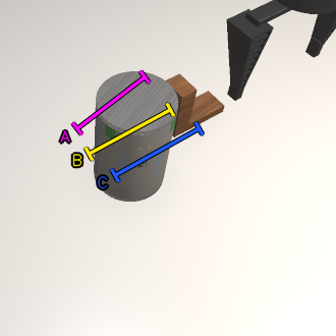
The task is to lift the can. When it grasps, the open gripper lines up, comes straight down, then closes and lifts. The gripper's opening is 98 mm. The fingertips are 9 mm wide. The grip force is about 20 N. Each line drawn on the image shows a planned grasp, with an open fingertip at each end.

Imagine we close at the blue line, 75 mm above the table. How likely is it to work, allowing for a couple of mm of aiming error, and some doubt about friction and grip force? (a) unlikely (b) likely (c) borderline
a
